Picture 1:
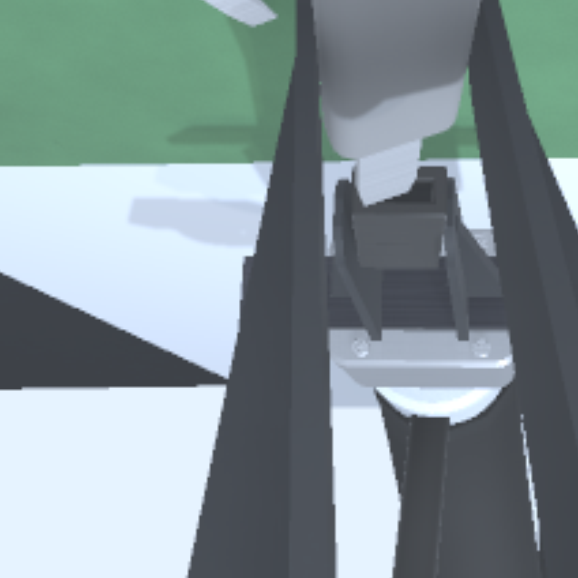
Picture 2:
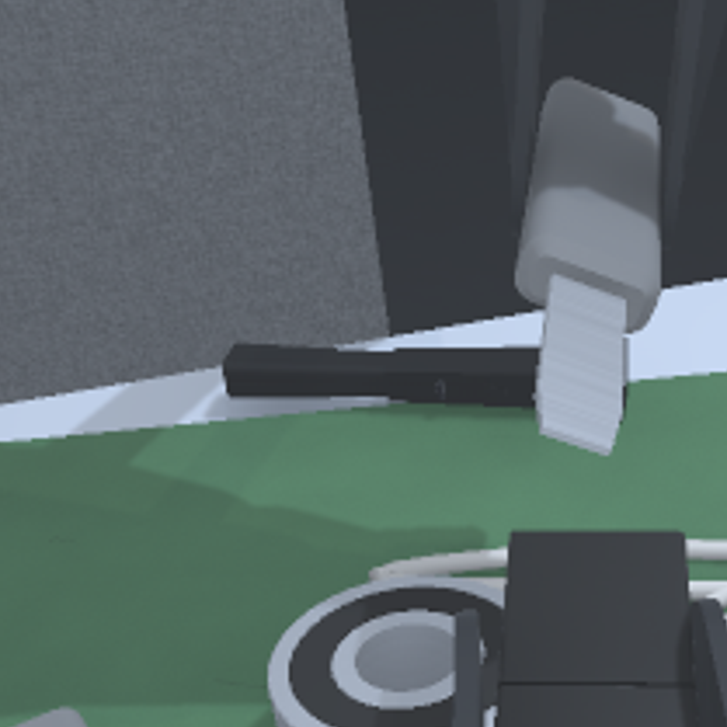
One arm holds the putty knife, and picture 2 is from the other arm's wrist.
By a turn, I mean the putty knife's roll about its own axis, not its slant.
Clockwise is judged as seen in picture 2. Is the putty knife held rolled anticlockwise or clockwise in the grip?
clockwise
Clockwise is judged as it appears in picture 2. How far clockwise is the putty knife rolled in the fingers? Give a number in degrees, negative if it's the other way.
+15.6
